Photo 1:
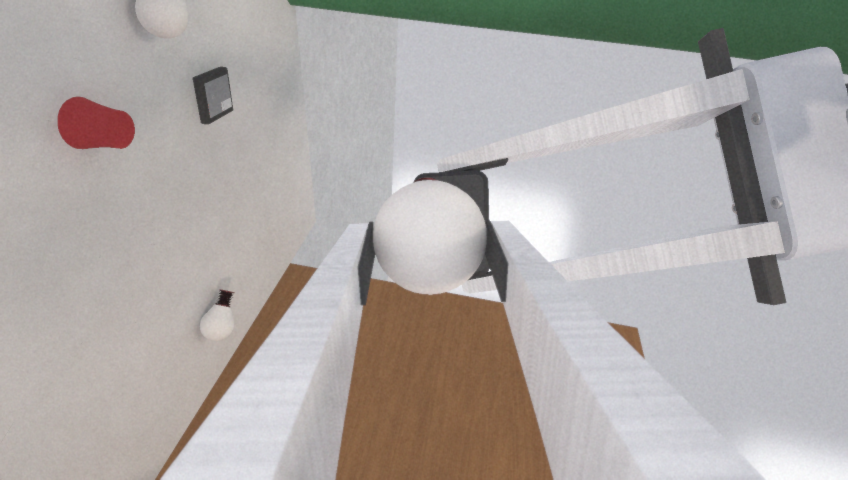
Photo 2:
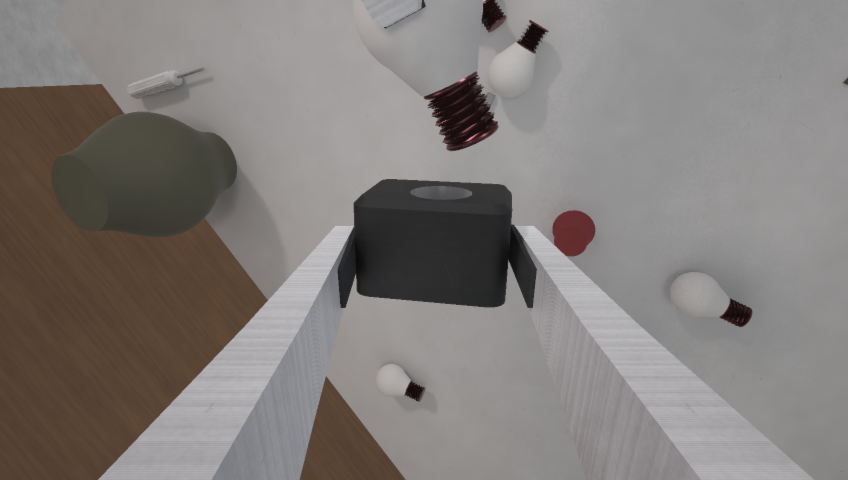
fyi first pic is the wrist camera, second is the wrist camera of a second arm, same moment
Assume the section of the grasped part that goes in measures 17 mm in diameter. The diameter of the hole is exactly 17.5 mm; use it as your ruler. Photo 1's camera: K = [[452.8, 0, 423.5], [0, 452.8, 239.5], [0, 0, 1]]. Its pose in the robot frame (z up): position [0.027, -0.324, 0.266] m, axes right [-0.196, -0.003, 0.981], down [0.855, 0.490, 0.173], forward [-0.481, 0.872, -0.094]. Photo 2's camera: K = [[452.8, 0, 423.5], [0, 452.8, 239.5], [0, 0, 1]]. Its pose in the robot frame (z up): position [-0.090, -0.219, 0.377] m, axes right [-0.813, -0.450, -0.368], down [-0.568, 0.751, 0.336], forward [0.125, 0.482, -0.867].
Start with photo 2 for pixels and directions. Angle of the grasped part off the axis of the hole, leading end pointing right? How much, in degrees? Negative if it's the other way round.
+25
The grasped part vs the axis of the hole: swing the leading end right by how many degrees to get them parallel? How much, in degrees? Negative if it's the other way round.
-25
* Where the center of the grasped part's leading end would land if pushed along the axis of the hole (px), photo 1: (431, 202)
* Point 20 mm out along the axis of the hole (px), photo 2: (443, 119)
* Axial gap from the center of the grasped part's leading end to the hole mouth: 14.0 mm
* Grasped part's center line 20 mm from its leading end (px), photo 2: (444, 72)
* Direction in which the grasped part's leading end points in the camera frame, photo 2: [0.42, 0.84, 0.35]
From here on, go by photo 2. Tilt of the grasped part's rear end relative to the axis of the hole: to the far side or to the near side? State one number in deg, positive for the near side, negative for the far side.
+6
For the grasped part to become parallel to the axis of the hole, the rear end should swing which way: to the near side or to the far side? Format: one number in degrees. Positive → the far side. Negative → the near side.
+6
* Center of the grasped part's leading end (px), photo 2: (472, 139)
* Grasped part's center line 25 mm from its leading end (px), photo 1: (428, 222)
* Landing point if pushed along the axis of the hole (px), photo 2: (470, 186)
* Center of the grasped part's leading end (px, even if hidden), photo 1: (426, 198)
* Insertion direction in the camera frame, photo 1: [0.14, 0.02, 0.99]
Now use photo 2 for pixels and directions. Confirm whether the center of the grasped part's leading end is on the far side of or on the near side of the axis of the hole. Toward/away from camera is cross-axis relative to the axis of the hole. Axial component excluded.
Far side
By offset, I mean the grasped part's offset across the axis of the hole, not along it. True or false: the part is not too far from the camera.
False
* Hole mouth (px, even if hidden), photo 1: (456, 219)
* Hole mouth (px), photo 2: (441, 192)
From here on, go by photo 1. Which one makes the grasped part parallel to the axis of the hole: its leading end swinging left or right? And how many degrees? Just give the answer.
8 degrees right
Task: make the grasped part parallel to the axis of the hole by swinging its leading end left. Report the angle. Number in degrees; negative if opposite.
-8
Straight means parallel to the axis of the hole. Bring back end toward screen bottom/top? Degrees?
Toward screen top, 24°
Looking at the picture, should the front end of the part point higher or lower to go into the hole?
lower
